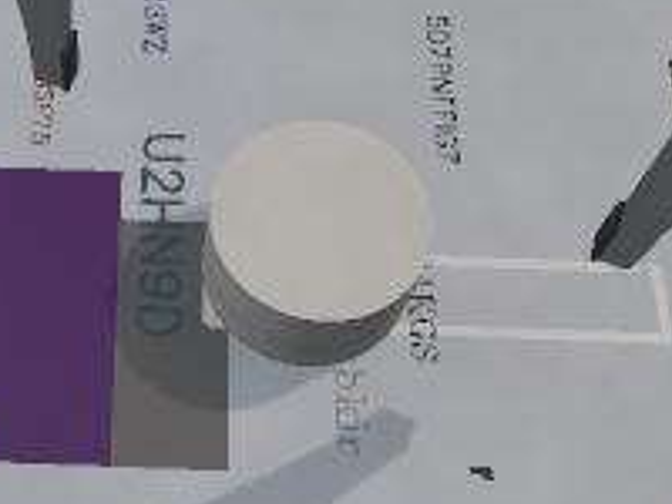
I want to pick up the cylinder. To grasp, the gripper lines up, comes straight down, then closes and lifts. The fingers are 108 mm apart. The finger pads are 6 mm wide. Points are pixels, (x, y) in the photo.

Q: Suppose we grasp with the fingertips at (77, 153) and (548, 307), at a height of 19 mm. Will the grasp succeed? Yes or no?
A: Yes
